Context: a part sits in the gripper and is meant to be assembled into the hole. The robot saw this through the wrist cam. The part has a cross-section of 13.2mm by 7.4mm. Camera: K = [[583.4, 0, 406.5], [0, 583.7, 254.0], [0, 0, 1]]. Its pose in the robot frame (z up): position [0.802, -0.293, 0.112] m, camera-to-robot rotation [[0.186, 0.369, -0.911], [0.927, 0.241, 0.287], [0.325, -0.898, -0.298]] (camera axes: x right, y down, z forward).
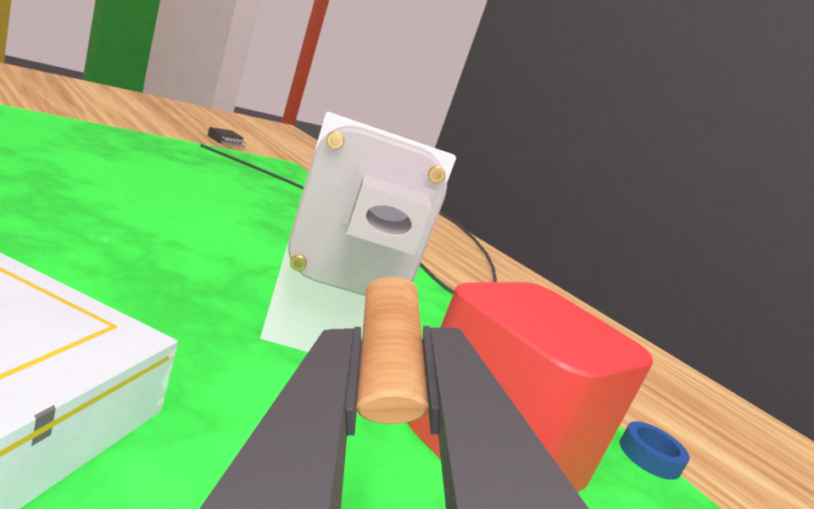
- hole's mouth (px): (388, 220)
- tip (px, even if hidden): (391, 288)
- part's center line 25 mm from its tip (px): (392, 338)
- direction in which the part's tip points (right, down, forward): [-0.03, -0.39, 0.92]
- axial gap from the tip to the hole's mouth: 32 mm
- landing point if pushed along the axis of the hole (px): (390, 249)
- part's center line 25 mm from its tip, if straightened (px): (393, 332)
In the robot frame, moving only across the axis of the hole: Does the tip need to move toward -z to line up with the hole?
no
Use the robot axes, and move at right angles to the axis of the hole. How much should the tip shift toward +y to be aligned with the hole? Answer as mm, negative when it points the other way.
-3
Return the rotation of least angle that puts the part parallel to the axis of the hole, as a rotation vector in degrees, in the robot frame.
[-1, -4, -1]
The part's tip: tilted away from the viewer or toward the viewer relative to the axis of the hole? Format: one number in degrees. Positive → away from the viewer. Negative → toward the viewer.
-4
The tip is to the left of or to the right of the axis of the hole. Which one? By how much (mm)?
0 mm
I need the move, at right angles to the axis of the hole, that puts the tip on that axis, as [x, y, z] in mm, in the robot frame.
[-0.5, -3.3, 8.6]
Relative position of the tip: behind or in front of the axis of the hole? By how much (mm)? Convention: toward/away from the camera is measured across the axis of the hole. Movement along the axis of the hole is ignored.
9 mm behind
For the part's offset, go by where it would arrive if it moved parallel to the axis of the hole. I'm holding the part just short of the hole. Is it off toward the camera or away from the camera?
It's off away from the camera.
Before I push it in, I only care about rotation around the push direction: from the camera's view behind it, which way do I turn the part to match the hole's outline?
Clockwise
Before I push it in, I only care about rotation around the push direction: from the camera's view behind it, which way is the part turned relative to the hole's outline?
Counterclockwise
